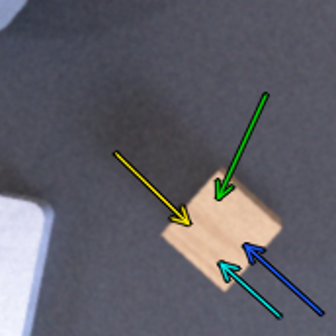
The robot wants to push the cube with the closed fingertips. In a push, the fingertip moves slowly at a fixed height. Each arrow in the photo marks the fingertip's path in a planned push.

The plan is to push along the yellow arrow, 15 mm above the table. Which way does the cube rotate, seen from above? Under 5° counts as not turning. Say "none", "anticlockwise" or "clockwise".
anticlockwise
